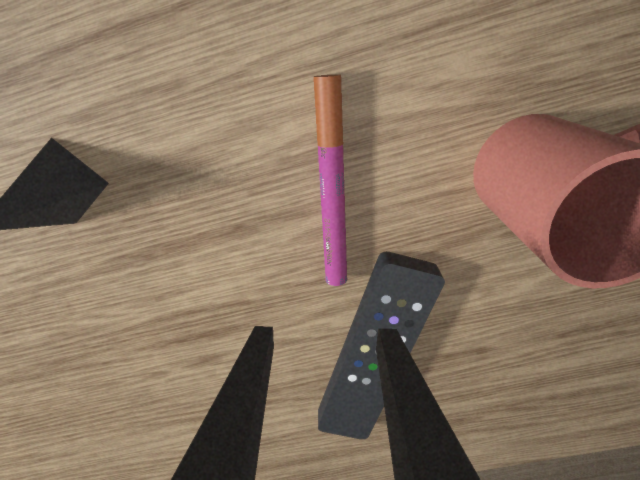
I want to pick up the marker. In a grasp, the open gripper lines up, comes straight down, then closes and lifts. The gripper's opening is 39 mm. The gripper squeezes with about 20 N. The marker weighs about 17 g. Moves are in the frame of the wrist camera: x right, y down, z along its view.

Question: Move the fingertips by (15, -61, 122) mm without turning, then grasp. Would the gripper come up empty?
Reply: No

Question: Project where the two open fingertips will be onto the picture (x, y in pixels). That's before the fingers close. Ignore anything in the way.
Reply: (316, 204) and (373, 205)

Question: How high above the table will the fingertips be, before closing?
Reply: 4 mm

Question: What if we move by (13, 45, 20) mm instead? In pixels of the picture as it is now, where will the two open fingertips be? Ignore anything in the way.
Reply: (310, 430) and (401, 432)

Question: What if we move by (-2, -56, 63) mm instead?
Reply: (283, 203) and (356, 205)

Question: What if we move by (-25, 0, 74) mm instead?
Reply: (245, 304) and (314, 305)
